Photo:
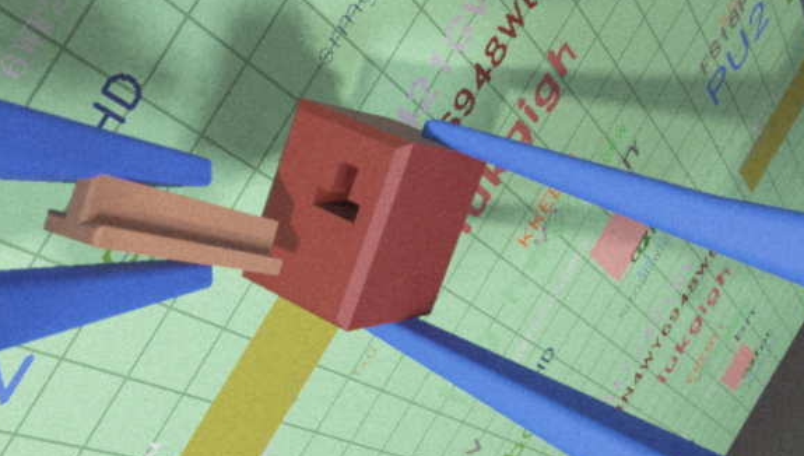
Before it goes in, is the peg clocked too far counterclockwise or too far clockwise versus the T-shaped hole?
counterclockwise
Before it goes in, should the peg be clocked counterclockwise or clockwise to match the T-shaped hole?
clockwise
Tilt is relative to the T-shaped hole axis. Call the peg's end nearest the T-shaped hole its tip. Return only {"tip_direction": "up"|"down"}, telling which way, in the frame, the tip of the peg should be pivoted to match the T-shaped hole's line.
{"tip_direction": "up"}
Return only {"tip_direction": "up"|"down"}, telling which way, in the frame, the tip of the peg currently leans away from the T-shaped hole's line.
{"tip_direction": "down"}
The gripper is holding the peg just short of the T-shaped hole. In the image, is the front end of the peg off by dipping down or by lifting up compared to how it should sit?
down
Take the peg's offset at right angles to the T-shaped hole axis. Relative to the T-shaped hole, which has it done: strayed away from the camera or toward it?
away
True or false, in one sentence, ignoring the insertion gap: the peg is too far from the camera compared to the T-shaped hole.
True, it is too far from the camera.
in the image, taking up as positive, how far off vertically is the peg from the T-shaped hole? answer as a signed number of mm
-8.0 mm
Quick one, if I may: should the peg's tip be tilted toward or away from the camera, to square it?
Toward
